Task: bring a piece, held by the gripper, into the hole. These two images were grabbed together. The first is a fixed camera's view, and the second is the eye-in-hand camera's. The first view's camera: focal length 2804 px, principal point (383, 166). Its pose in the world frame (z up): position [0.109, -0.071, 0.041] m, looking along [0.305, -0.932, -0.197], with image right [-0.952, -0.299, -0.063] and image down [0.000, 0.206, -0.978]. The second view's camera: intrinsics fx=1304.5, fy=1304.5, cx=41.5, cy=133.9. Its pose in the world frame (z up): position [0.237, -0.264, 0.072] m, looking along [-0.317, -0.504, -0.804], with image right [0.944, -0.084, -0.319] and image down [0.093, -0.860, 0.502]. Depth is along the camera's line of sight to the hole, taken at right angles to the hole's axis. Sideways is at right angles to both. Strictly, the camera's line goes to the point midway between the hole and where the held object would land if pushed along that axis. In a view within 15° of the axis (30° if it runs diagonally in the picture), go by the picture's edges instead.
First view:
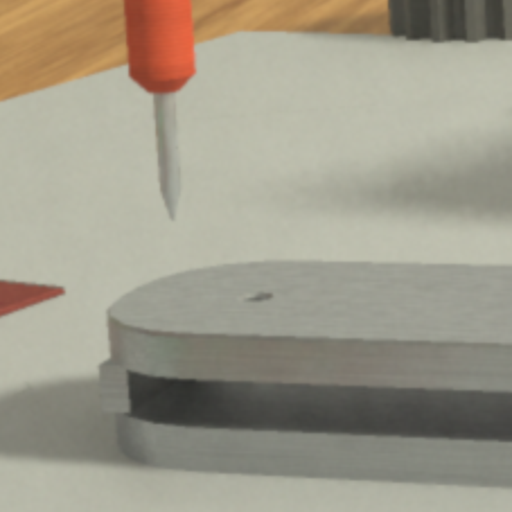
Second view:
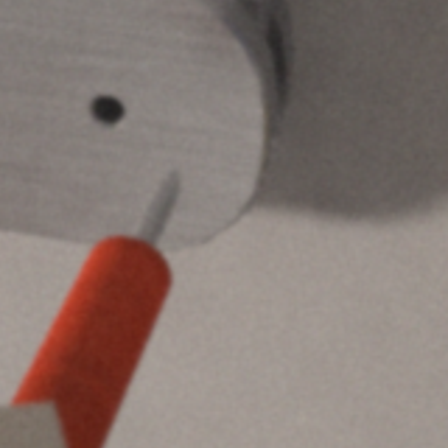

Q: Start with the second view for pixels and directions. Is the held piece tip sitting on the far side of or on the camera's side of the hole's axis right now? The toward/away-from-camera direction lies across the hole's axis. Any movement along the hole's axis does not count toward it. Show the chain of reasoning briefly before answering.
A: The second view: leading end at (177, 169), hole at (107, 112)
The first view: leading end at (172, 220), hole at (255, 297)
Let g be the gap along the axis, d the offset away from the second view's camera, and s the offset to the right in the second view
s ≈ 7.6 mm
In the second view it looks 1.3 mm out along the axis: 0.56 g + 0.83 d - 0.05 s = 1.3
In the first view it looks 8.2 mm out along the axis: 0.97 g + 0.16 d + 0.17 s = 8.2
Solving: g = 7.6 mm, d = -3.1 mm
Answer: Camera's side
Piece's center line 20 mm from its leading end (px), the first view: (158, 20)
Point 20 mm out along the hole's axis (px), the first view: (240, 97)
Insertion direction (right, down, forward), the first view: [0.06, 0.98, 0.20]
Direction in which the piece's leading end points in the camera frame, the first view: [0.05, 0.98, 0.20]
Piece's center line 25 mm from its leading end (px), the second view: (87, 360)
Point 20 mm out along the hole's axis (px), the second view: (36, 238)
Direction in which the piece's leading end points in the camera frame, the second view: [0.33, -0.50, 0.80]
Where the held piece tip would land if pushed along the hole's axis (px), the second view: (198, 124)
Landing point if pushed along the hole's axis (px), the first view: (178, 294)
